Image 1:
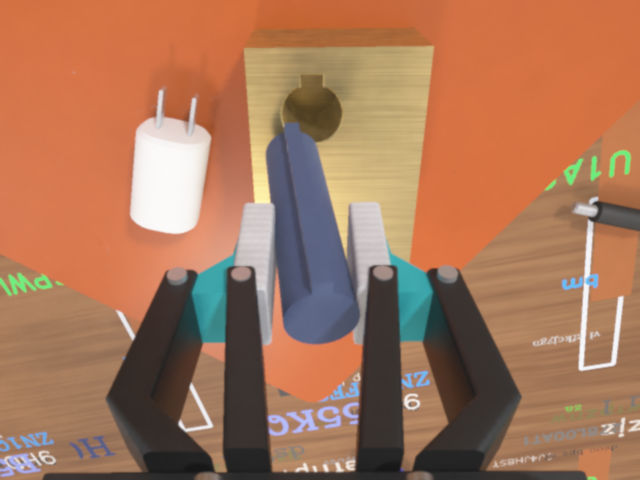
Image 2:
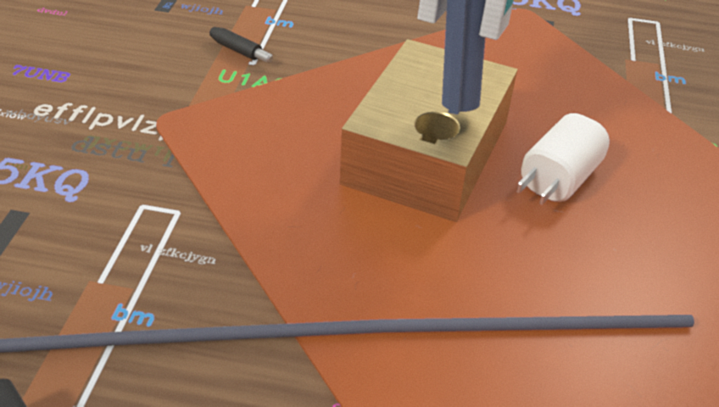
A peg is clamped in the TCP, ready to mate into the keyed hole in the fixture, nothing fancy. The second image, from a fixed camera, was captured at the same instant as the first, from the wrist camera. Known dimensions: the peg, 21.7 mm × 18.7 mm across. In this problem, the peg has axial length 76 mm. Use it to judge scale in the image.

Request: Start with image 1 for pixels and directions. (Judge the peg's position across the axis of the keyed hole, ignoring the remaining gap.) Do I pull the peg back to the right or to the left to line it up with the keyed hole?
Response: right
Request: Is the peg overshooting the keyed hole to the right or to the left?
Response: left
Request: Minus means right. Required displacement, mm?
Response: -7 mm
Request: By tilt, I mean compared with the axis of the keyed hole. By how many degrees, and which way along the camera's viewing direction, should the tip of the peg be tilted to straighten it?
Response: 8.6° away from the camera
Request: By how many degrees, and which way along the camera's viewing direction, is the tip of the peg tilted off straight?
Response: 8.6° toward the camera
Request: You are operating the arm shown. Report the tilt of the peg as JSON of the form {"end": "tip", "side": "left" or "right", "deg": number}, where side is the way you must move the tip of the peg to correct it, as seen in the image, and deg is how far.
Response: {"end": "tip", "side": "right", "deg": 7.3}
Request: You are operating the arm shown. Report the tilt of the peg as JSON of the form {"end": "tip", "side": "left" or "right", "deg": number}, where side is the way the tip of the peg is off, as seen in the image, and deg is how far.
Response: {"end": "tip", "side": "left", "deg": 7.3}
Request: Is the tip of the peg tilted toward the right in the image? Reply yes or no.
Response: no
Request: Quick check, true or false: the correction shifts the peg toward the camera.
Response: True
